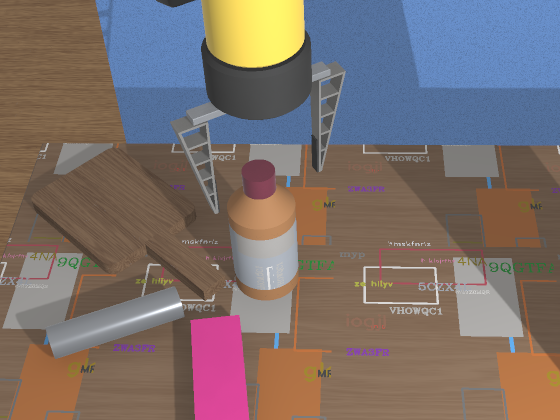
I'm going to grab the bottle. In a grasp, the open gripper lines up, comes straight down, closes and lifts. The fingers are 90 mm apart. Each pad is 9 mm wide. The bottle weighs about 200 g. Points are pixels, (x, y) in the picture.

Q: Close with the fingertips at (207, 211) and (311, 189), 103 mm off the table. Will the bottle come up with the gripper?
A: Yes
